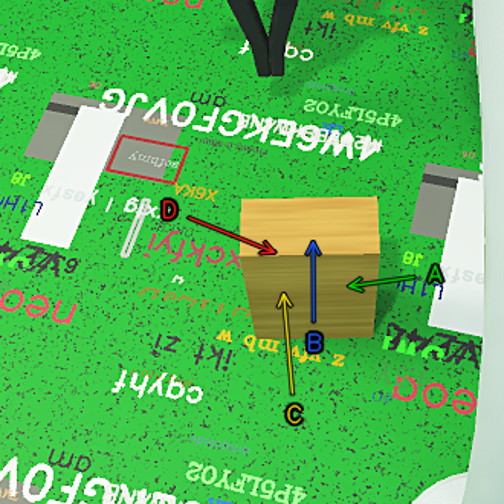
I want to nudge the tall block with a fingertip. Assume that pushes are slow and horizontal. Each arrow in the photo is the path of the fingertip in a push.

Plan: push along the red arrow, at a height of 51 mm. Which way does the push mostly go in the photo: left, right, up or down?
right

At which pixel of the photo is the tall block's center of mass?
(312, 273)

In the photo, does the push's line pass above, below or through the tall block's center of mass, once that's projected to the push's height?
Through it

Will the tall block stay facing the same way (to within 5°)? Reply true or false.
true
